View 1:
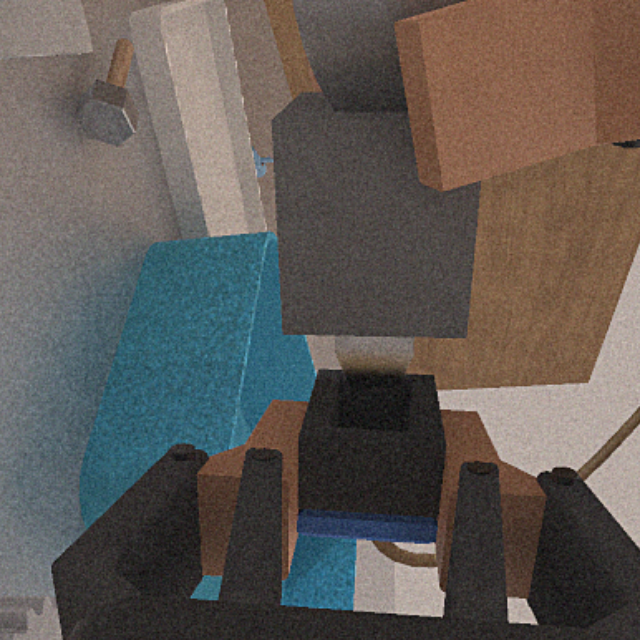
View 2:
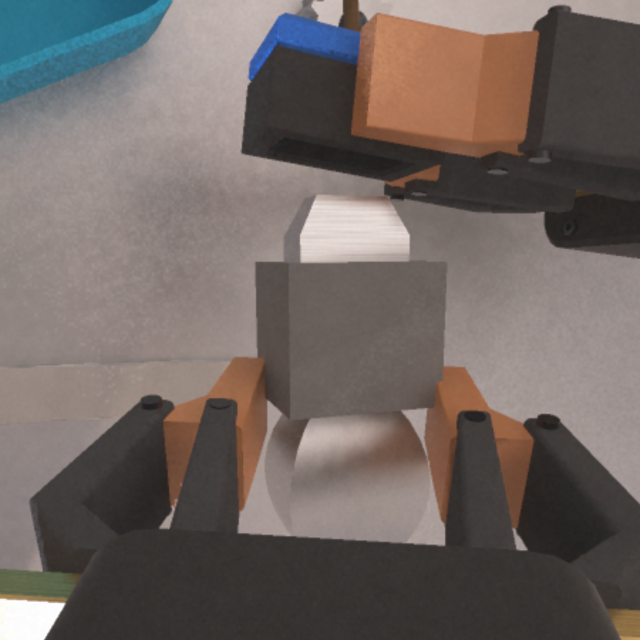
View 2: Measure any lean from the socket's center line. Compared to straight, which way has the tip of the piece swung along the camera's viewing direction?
Toward the camera

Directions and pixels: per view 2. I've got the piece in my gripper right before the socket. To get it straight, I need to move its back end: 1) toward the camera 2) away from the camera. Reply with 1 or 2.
1

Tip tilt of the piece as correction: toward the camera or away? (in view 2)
As correction, the tip should be tilted 5° away from the camera.

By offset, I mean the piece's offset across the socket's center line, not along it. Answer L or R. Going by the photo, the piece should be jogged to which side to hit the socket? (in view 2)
L

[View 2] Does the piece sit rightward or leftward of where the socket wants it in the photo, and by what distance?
Rightward, 3.1 mm

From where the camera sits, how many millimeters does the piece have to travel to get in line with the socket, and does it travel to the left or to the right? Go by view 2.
3.1 mm, to the left

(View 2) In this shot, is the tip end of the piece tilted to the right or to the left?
It's tilted to the left.

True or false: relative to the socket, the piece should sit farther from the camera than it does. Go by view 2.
False

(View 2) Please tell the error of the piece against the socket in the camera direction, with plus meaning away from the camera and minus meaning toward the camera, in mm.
+1.3 mm
